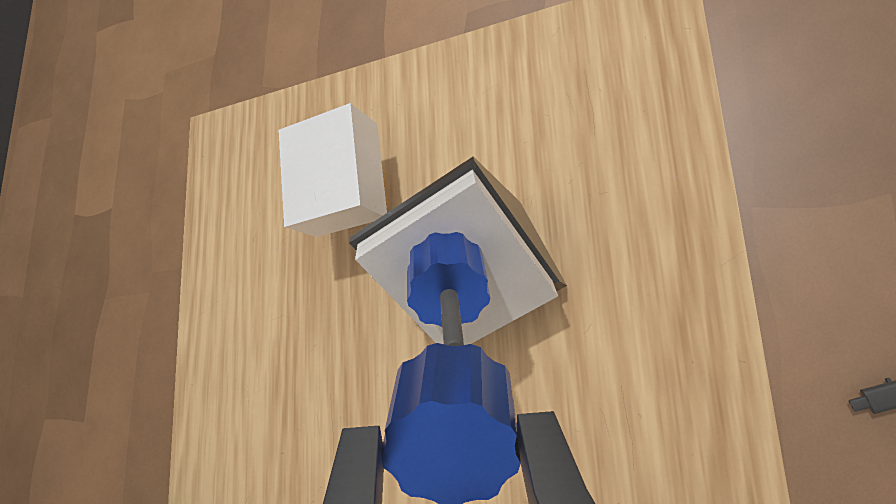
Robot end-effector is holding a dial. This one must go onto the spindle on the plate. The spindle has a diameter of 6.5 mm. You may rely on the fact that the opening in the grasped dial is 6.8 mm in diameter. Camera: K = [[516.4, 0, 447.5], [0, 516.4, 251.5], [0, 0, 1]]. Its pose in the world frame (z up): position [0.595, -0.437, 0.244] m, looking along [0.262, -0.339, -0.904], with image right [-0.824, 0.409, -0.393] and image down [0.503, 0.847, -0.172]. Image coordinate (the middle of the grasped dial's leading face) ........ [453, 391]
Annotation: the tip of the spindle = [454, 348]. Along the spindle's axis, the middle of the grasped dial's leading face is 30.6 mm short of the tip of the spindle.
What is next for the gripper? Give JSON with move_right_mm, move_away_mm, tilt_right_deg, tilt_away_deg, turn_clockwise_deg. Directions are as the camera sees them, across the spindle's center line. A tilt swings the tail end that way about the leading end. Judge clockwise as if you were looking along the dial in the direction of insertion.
{"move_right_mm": 1.4, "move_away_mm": 14.3, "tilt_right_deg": 5, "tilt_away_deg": 9, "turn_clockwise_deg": 0}
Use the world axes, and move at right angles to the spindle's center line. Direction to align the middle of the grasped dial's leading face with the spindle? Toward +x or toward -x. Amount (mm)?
+x, 5.9 mm
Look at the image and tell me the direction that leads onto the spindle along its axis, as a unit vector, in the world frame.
[0.00, -0.76, -0.65]
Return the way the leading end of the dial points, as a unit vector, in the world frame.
[0.00, -0.64, -0.77]
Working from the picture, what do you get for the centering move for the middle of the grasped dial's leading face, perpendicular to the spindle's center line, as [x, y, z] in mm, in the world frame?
[5.9, 8.4, -10.0]
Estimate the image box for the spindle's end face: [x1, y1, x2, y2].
[446, 342, 462, 354]
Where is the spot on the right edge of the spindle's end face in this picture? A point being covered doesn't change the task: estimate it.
[462, 347]
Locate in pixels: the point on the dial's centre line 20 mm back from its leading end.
[450, 452]
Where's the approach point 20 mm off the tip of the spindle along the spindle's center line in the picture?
[459, 397]
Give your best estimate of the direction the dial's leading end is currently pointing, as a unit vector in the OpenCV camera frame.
[0.04, -0.40, 0.91]
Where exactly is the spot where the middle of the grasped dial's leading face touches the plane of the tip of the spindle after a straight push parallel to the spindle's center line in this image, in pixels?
[446, 314]
